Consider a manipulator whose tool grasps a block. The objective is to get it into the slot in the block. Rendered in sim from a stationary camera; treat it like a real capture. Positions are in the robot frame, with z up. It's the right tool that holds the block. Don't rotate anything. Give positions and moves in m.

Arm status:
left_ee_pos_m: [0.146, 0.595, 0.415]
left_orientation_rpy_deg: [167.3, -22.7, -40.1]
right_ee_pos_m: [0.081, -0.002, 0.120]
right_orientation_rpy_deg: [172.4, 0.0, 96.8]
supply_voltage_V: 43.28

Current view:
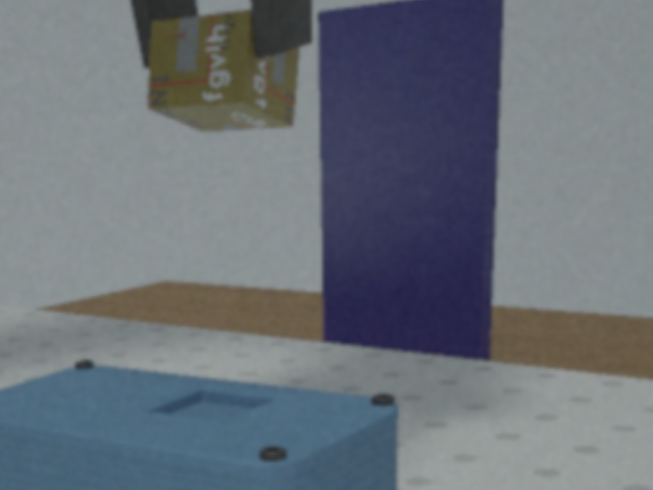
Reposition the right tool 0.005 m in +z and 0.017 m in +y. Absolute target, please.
[0.081, 0.015, 0.125]
